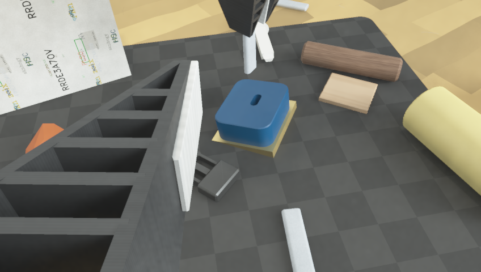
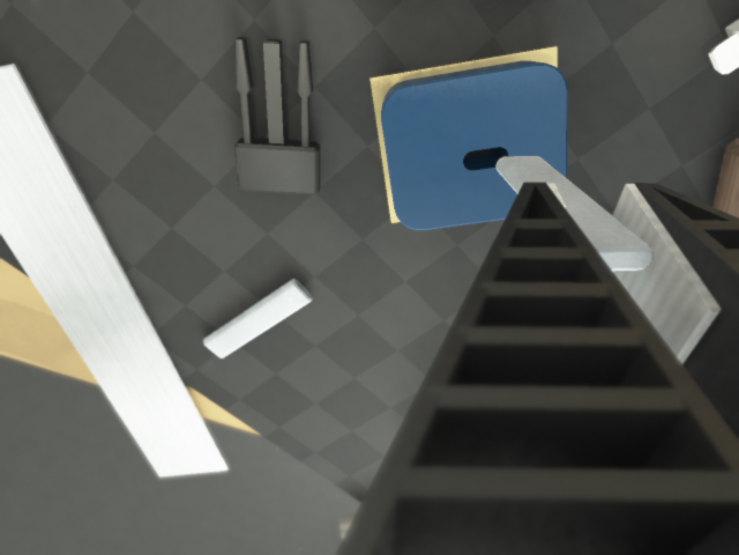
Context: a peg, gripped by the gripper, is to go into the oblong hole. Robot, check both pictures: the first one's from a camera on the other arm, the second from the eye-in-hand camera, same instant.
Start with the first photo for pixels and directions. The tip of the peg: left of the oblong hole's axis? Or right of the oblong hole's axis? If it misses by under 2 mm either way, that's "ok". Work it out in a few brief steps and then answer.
Tip at [250, 70], oblong hole at [255, 99]
Gap along the axis ≈ 21.3 mm
Pushed straight in, it lands at [254, 95]
Its miss has a component of 0.9 px left
Scale that way ≈ 1.44 px/mm
Offset = 0.9 / 1.44 = 0.6 mm
Final answer: ok
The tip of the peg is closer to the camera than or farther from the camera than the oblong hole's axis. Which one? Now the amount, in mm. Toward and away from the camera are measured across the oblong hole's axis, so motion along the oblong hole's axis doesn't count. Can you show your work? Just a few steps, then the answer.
The first photo: tip at [250, 70], oblong hole at [255, 99]
The second photo: tip at [518, 164], oblong hole at [485, 158]
Let g be the gap along the axis, d the offset away from the first photo's camera, and s the offset to the right in the first photo
s ≈ -0.6 mm
In the first photo it looks 19.8 mm out along the axis: 0.78 g + 0.62 d = 19.8
In the second photo it looks 5.0 mm across the axis (right is positive): 0.99 d - 0.12 s = 5.0
Solving: g = 21.4 mm, d = 5.0 mm
Final answer: 5.0 mm farther
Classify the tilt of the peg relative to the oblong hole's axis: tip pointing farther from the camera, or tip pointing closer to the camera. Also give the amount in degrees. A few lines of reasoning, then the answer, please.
If it were straight, the peg would be seen about 56° from end-on
It's seen about 58° from end-on
Its back end leans 58 - 56 = 2° farther from the camera, so its tip points closer to the camera
Final answer: 2° closer
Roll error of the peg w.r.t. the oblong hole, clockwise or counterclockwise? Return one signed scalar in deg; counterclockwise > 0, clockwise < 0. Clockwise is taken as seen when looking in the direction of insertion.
-9
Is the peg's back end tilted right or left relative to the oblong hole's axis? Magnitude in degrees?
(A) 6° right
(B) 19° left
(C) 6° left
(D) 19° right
A
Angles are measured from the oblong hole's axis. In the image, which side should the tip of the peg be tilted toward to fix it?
Right
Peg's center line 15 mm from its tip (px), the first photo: [249, 50]
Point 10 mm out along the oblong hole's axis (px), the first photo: [254, 88]
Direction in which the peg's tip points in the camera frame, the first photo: [0.05, 0.74, 0.67]
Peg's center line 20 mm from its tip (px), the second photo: [549, 193]
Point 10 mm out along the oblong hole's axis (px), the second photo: [492, 167]
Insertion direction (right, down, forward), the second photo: [0.04, -0.43, 0.90]
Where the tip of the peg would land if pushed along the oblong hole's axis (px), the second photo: [500, 146]
